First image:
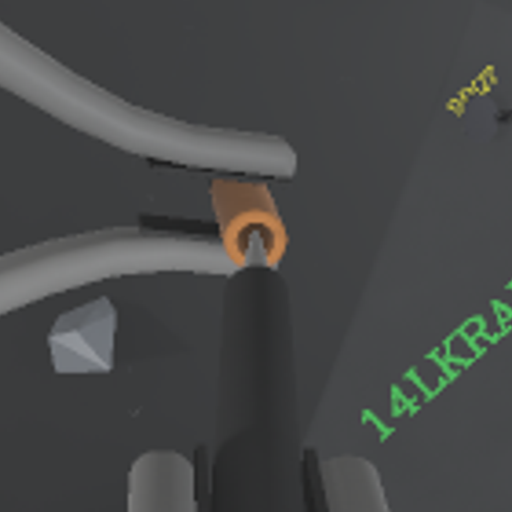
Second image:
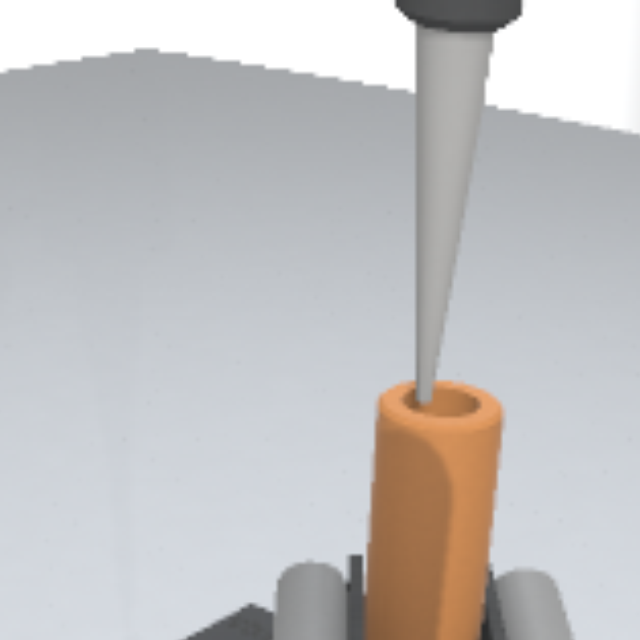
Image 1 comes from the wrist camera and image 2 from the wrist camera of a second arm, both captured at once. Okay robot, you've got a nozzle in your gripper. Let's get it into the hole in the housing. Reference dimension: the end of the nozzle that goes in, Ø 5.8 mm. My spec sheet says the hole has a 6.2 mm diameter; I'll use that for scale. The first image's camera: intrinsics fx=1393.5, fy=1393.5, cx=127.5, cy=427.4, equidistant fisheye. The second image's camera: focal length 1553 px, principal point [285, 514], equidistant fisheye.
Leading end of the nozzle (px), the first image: [255, 233]
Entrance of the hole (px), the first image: [255, 241]
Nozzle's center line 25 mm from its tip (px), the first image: [256, 281]
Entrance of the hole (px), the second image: [441, 401]
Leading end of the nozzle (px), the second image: [423, 399]
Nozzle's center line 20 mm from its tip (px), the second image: [445, 158]
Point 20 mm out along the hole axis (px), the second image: [460, 154]
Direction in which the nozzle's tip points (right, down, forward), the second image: [-0.04, 0.85, 0.53]
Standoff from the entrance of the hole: 0 mm
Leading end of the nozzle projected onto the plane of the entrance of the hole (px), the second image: [423, 402]
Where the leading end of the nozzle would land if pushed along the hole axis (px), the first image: [255, 232]
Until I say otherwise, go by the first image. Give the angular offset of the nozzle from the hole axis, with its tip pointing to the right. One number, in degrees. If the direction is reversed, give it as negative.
5
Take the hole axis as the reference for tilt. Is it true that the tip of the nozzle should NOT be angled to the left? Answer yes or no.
no
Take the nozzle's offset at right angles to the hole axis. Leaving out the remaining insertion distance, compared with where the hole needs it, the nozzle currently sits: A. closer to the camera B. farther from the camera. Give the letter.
A
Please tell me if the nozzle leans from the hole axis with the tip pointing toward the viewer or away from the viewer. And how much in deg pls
2° away
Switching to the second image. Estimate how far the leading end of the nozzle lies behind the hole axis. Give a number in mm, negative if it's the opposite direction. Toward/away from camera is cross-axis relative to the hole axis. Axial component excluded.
0
